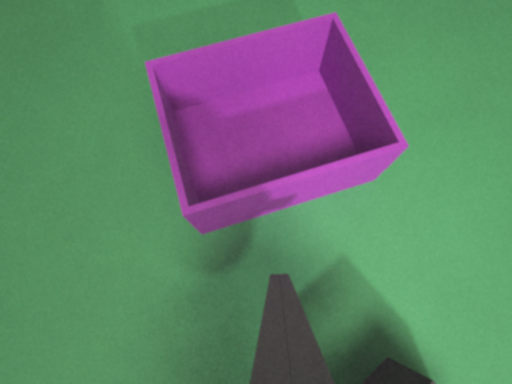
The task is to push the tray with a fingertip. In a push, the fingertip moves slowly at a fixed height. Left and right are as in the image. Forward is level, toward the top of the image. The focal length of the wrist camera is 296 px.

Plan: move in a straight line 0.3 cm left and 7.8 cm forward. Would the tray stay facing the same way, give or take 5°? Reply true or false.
true
